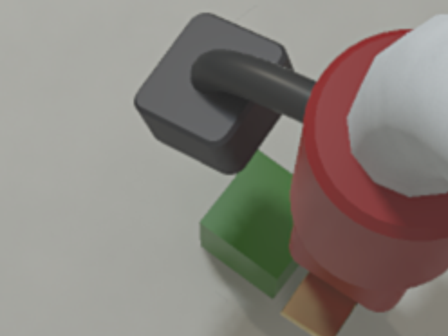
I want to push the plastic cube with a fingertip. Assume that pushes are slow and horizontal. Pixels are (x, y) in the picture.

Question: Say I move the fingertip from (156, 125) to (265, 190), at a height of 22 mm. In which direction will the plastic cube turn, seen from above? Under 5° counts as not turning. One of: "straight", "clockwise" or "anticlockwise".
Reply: clockwise
